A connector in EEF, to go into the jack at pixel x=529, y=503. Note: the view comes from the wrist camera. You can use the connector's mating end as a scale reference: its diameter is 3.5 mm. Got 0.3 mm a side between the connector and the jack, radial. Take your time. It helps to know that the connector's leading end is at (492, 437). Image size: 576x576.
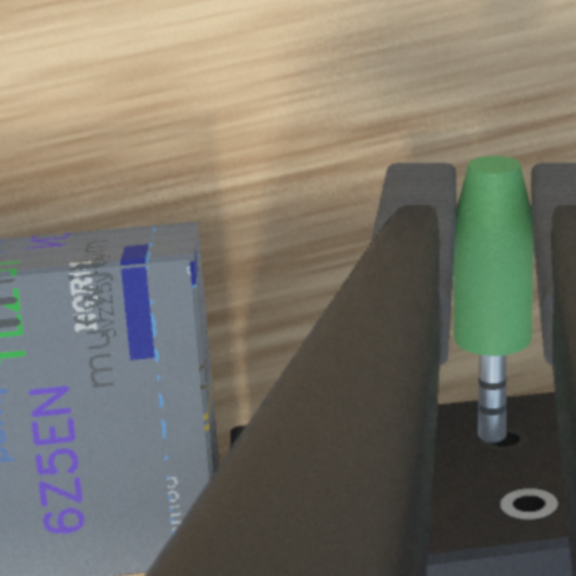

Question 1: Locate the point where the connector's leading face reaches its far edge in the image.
(492, 432)

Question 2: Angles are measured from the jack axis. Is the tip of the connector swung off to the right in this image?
No.

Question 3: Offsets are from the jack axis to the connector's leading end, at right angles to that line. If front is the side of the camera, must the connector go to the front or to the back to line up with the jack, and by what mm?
To the front, 5.6 mm.

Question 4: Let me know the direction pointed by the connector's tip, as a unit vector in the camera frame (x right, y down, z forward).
[-0.01, 0.96, 0.27]

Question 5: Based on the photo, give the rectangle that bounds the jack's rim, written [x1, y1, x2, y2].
[512, 495, 546, 512]

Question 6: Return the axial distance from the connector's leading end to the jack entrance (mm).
6.1 mm

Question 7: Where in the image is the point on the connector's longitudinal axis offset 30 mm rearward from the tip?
(493, 216)

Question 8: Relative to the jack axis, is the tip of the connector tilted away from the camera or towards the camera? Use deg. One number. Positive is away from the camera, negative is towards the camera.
4

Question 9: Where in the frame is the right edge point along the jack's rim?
(546, 503)
